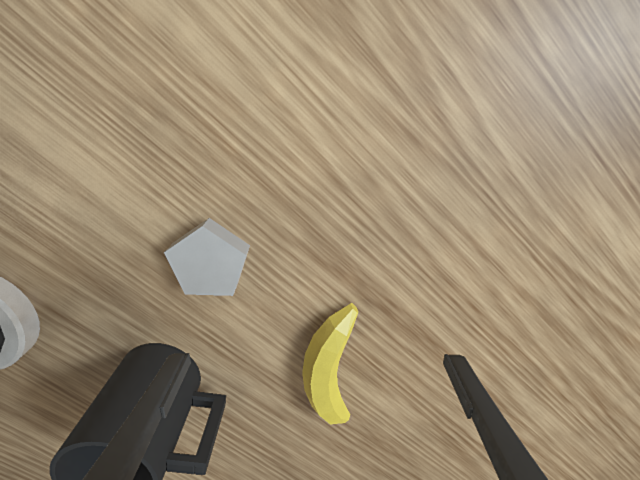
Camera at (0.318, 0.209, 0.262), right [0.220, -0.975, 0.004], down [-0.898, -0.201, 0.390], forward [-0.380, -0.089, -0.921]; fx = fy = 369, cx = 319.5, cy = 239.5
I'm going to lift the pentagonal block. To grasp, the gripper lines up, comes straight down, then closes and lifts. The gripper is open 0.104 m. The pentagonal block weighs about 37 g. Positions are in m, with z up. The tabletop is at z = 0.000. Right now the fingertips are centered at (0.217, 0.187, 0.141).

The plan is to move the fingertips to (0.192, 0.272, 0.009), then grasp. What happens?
It slips out as the fingers close.

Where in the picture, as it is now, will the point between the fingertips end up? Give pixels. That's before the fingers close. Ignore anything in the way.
(198, 242)

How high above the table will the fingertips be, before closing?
0.009 m
